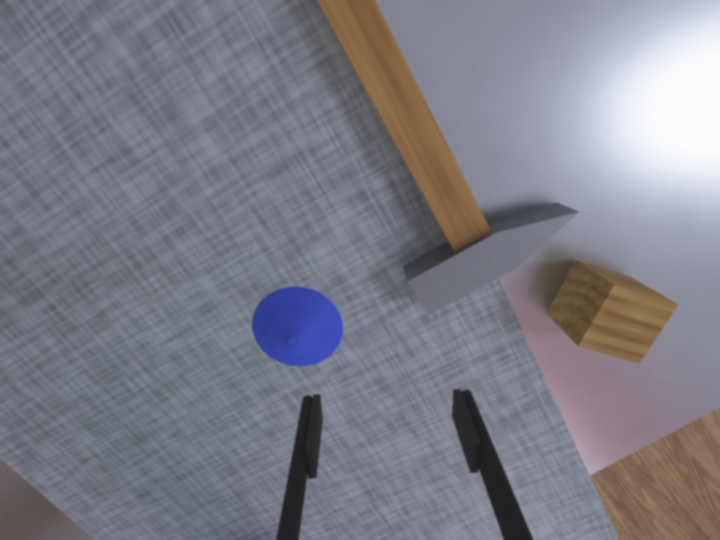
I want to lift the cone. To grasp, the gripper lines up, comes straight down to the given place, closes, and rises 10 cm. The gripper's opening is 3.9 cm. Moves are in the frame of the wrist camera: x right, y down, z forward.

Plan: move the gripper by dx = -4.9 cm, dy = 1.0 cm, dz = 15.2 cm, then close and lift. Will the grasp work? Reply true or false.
false
